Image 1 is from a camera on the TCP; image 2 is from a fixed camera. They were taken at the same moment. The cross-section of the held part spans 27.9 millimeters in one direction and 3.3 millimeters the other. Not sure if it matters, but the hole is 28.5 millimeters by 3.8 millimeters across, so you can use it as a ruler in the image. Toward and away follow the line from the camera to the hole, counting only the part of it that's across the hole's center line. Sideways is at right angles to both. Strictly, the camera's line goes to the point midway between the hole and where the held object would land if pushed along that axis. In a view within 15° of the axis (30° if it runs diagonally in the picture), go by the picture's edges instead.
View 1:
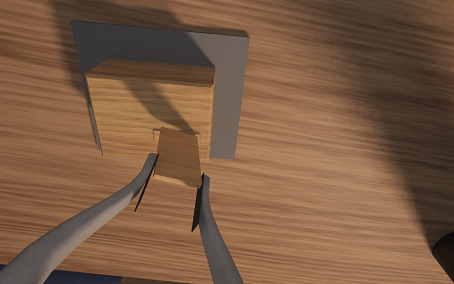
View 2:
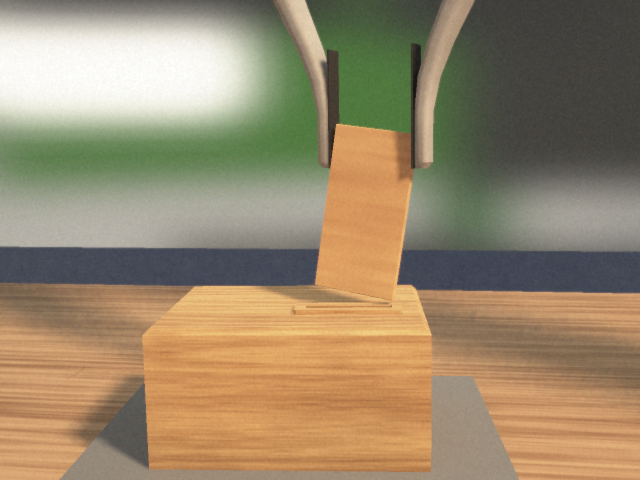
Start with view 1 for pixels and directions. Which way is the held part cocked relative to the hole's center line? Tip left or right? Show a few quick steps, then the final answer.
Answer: Tip at (179, 133)
50 mm back along its center line: (178, 175)
If it were straight, that would be at (165, 175)
The difference has a component of 12.0 px right
At about 1.73 px/mm, that's 12.0 / 1.73 = 6.9 mm
Its rear end leans asin(6.9 / 50) = 8° that way, so its tip points left
Answer: left
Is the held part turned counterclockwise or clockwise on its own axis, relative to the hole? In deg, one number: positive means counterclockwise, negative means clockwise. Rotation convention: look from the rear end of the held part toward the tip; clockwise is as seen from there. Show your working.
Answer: Across its tip, its midline runs from (160, 128) to (196, 138)
Matched to the hole, that would run from (160, 133) to (197, 133)
So it's rolled about 18° clockwise
Answer: -18
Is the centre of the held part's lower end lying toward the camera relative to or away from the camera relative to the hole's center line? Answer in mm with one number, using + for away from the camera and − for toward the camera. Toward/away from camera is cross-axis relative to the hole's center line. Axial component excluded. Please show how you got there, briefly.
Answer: View 1: tip at (179, 133), hole at (177, 138)
View 2: tip at (354, 292), hole at (348, 306)
Let g be the gap along the axis, d the offset away from view 1's camera, and s the offset to the right in view 1
s ≈ 0.1 mm
In view 1 it looks -4.2 mm out along the axis: 0.54 g + 0.84 d = -4.2
In view 2 it looks 4.8 mm out along the axis: 0.97 g - 0.21 d - 0.07 s = 4.8
Solving: g = 3.4 mm, d = -7.2 mm
Answer: -7.2
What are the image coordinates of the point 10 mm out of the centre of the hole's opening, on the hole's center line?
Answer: (175, 145)
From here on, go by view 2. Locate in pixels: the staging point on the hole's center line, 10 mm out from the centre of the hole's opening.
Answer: (347, 276)
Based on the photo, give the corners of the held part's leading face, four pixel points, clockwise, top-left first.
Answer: (314, 284), (318, 283), (394, 299), (391, 300)
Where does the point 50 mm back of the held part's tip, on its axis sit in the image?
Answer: (374, 145)
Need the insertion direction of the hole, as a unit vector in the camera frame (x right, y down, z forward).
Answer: [0.02, 0.99, 0.14]
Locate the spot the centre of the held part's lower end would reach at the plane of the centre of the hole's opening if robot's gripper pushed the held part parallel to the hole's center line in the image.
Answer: (354, 301)
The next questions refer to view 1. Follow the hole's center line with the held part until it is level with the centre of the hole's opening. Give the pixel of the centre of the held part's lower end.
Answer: (179, 131)
